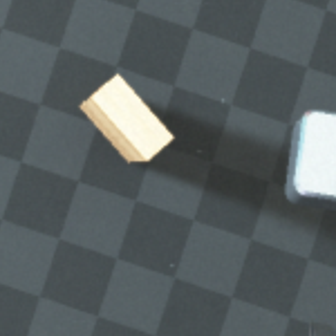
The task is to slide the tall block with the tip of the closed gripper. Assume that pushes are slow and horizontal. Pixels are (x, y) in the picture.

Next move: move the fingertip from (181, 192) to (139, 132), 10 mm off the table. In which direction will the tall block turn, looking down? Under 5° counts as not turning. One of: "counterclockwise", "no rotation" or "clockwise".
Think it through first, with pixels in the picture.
In the picture, it goes mostly up.
The center of mass is at (123, 121). Projected to the push's height, it's at (116, 123).
The push's line passes right of the center of mass.
Pushing up, right of the center of mass, turns it counterclockwise.
Answer: counterclockwise
